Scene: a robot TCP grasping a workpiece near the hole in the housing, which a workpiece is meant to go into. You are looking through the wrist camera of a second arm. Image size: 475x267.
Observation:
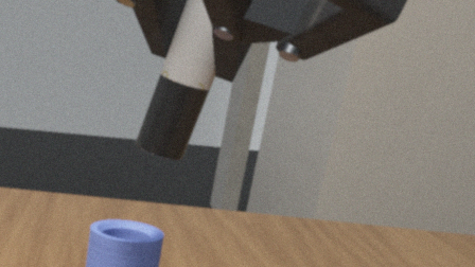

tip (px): (158, 151)
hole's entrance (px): (127, 230)
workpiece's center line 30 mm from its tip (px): (198, 46)
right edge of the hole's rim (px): (151, 233)
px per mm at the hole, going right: 3.3
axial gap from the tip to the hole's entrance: 25 mm
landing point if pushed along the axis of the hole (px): (146, 233)
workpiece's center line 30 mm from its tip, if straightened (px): (175, 41)
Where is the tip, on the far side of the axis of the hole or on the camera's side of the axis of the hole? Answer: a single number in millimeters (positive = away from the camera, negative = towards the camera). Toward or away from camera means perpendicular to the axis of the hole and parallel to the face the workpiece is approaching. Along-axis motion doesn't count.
-1
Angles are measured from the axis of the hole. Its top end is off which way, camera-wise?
Toward the camera.
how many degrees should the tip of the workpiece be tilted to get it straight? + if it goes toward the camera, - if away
+3°
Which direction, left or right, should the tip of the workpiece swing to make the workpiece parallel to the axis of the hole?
right
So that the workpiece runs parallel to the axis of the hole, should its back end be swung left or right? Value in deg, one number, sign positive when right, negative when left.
-12
